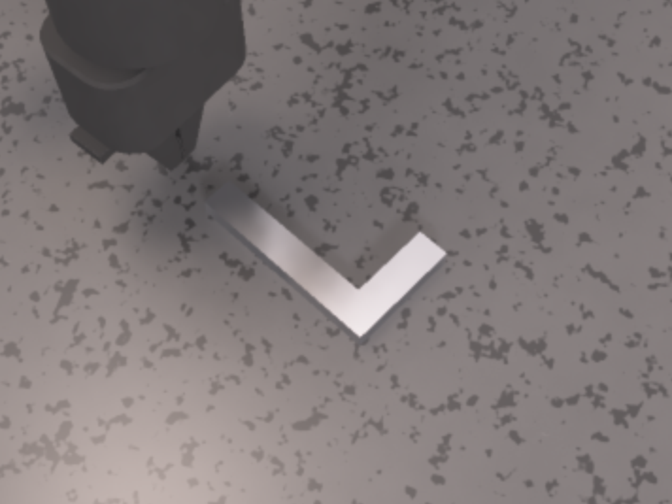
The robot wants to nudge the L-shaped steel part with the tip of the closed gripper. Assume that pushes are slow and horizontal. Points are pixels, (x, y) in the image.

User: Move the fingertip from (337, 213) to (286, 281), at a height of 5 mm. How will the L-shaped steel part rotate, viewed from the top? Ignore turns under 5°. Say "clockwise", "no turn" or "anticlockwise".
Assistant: anticlockwise
